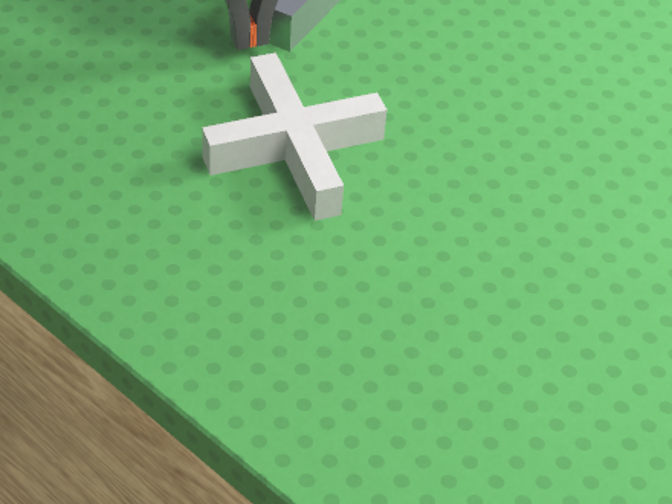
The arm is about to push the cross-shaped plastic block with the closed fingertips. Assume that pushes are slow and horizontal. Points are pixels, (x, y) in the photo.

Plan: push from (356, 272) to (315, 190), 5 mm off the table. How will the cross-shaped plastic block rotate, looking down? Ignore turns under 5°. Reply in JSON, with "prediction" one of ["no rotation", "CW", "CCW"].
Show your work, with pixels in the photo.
In the photo, it goes mostly up.
The center of mass is at (294, 133). Projected to the push's height, it's at (293, 142).
The push's line passes through the center of mass.
Pushing up, through the center of mass, slides it with almost no turn.
Answer: {"prediction": "no rotation"}
